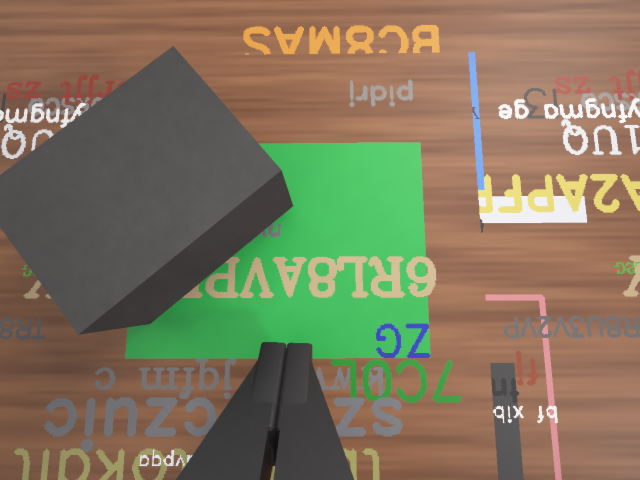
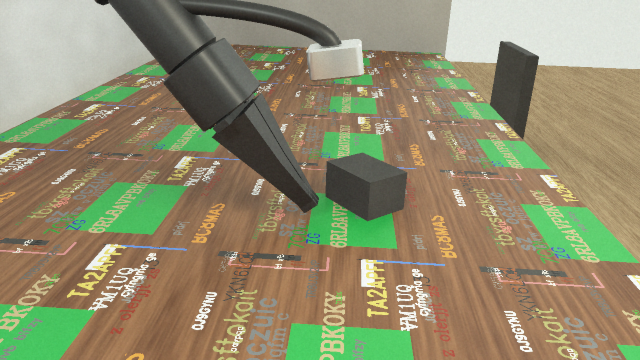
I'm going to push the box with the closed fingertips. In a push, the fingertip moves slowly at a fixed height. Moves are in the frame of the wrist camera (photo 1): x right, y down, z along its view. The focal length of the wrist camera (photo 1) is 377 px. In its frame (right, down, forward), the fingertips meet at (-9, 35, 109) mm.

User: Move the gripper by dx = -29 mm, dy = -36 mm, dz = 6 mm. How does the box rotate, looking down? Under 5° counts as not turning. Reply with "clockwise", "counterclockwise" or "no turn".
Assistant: no turn
